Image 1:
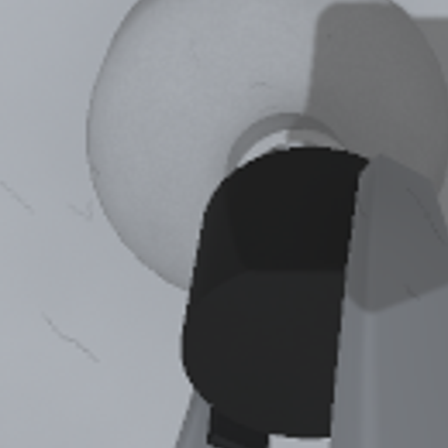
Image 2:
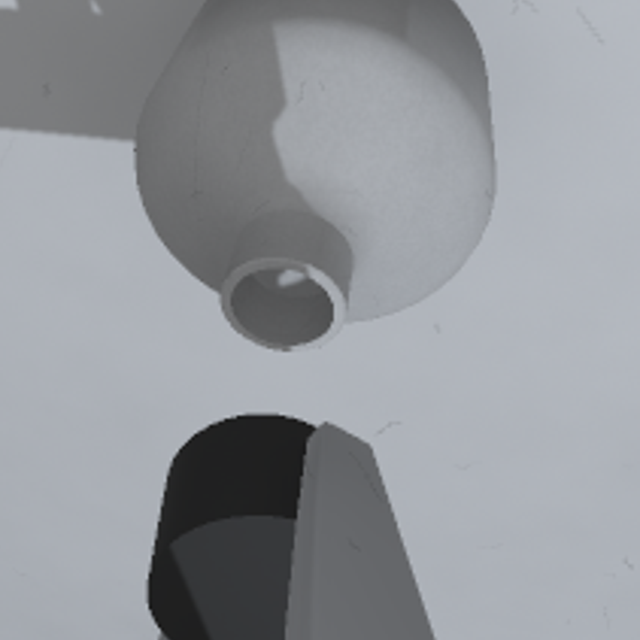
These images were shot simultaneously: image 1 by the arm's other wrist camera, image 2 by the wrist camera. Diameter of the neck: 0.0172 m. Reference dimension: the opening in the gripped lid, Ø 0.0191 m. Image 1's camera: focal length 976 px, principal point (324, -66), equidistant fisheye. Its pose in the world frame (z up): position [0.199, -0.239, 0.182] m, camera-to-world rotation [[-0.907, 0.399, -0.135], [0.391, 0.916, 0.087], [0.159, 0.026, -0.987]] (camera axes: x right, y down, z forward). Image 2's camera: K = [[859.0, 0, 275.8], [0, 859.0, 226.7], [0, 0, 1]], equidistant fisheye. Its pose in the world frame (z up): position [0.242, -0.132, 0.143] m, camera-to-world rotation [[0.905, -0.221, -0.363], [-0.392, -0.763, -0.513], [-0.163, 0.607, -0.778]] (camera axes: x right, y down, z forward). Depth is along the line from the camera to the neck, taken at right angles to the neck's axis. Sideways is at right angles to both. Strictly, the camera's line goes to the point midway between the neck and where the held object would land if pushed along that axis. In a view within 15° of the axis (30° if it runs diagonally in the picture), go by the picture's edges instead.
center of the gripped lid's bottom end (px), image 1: (311, 235)
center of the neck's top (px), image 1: (297, 193)
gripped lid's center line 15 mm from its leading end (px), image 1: (309, 336)
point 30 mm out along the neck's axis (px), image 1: (337, 277)
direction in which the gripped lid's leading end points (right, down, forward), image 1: [0.00, -0.34, 0.94]
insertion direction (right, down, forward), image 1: [-0.16, -0.03, 0.99]
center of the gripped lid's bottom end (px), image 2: (262, 493)
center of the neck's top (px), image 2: (282, 308)
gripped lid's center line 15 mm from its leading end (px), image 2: (260, 581)
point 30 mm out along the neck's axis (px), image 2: (238, 492)
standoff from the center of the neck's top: 27.2 mm
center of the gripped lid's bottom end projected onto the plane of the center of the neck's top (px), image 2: (297, 329)
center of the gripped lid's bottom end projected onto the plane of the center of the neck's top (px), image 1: (280, 167)
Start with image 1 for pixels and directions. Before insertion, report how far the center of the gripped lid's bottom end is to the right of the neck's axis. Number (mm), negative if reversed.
-0.6
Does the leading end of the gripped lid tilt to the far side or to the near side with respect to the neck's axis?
near side
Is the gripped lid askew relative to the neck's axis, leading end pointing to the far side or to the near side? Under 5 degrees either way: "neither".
near side
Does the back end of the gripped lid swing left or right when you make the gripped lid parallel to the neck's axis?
right
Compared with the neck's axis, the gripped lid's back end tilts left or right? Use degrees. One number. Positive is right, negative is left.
-15
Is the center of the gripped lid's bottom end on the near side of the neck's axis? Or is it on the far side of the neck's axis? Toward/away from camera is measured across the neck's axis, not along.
near side
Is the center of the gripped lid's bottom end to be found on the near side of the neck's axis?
yes
